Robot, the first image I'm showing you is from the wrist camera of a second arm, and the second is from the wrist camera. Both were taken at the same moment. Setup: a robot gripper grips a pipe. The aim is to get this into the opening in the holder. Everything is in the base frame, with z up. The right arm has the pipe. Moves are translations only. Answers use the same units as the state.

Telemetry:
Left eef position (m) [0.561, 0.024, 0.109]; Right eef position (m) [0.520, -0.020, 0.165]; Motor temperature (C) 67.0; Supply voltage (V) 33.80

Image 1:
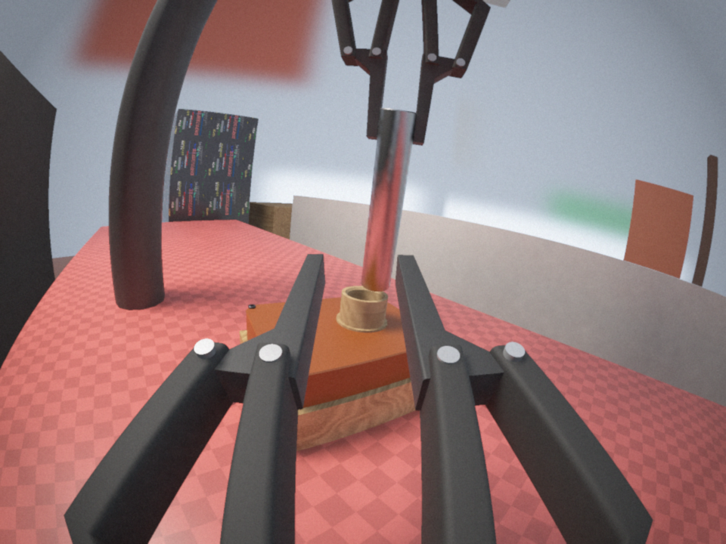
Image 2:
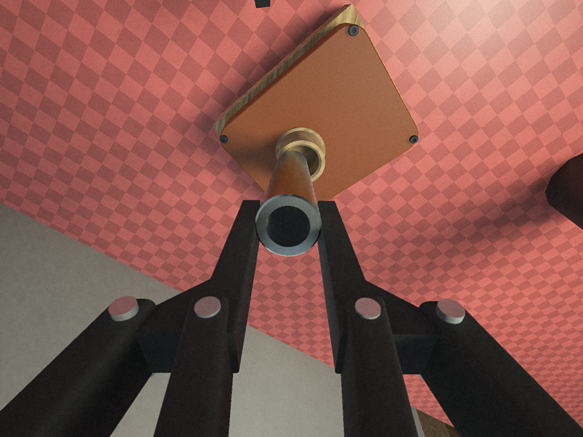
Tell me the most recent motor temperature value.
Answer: 67.0 C

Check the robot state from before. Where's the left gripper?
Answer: [0.561, 0.024, 0.109]
